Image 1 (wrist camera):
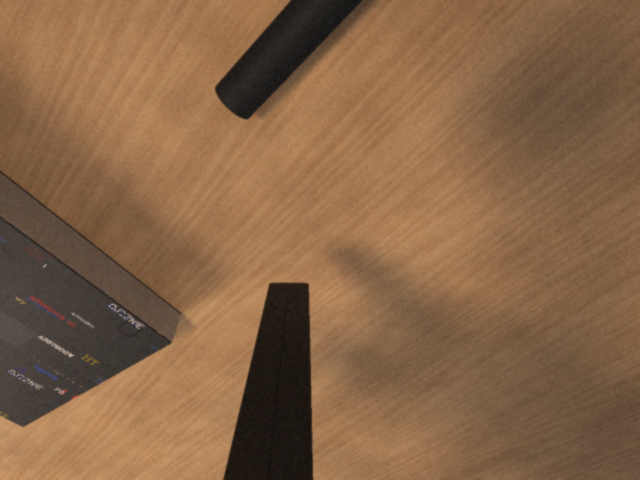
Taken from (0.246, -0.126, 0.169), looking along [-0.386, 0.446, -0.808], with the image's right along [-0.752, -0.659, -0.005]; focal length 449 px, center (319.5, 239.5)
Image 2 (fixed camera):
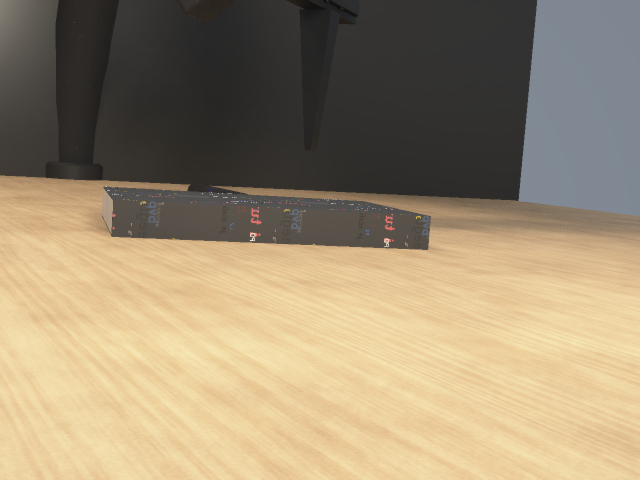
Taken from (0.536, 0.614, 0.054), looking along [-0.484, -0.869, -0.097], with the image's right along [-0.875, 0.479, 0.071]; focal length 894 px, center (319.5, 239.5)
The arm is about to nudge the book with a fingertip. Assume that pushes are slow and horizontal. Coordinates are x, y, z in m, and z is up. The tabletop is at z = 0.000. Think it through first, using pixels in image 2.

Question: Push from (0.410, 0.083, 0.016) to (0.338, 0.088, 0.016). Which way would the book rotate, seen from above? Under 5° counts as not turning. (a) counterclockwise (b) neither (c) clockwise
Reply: Center of mass: (256, 216)
Path: (69, 199) to (188, 204)
Looking along the push, its line passes 0.002 m left of the center of mass.
That leaves almost no lever to turn it.
Answer: b
